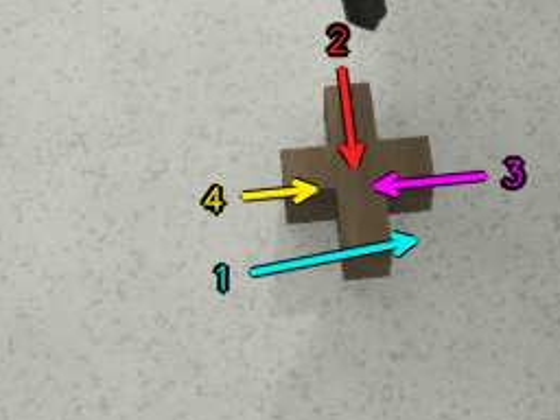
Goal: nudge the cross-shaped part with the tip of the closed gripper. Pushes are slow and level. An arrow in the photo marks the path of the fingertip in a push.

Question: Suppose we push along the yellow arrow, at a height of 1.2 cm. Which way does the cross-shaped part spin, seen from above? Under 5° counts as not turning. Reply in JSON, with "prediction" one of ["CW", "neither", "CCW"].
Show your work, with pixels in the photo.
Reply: The push goes from [244, 196] to [313, 189].
In the photo, it goes mostly right.
The center of mass is at [356, 180]. Projected to the push's height, it's at [356, 185].
The push's line passes through the center of mass.
Pushing right, through the center of mass, slides it with almost no turn.
Answer: {"prediction": "neither"}
